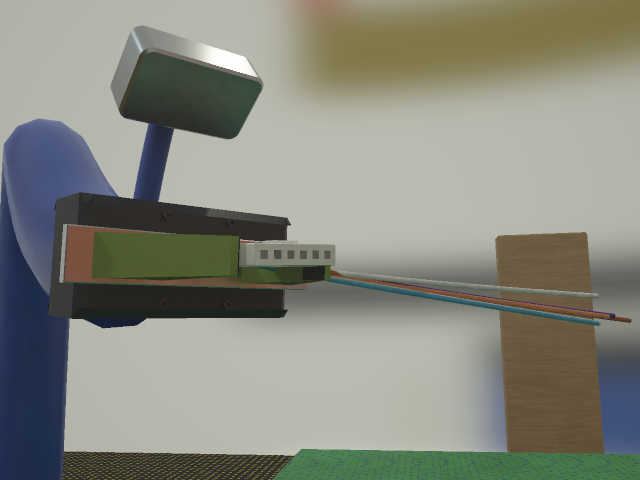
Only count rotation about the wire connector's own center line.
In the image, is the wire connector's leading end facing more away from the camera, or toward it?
toward

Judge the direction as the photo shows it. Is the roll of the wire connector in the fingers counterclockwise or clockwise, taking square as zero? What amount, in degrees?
counterclockwise, 3°

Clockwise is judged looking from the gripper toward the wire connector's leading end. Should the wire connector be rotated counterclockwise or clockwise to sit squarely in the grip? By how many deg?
counterclockwise, 3°
